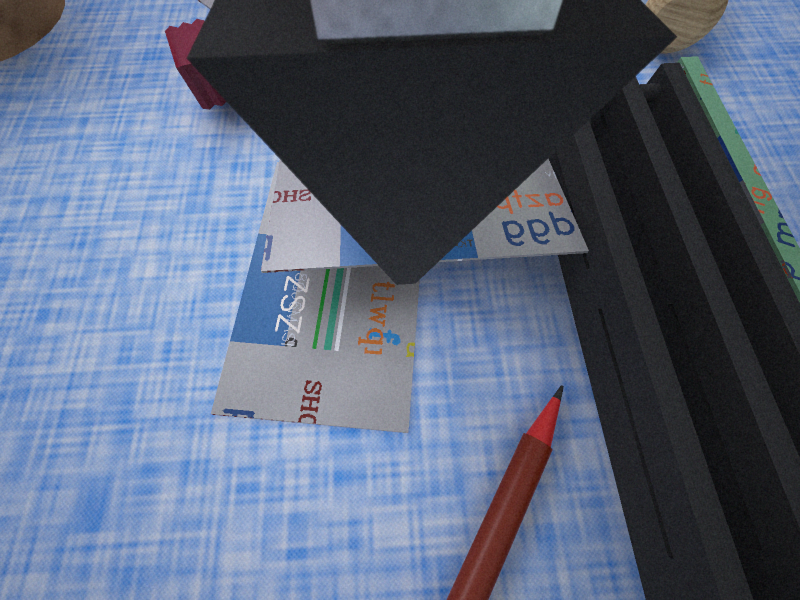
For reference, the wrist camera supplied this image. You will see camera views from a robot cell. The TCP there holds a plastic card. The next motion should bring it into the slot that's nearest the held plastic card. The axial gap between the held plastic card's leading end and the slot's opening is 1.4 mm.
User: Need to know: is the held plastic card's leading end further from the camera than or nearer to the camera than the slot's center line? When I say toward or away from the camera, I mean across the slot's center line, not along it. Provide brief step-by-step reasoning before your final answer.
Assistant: Tip at (557, 181), slot at (564, 186)
Gap along the axis ≈ 1.4 mm
Pushed straight in, it lands at (562, 180)
Its miss has a component of 3.2 px further from the camera
Scale that way ≈ 1.73 px/mm
Offset = 3.2 / 1.73 = 1.8 mm
=> Further

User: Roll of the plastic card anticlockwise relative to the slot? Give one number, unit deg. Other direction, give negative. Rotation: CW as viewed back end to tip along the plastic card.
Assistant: 10
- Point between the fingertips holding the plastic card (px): (398, 201)
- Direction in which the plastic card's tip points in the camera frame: [1.00, -0.06, 0.03]
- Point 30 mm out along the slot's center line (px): (466, 192)
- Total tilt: 0°
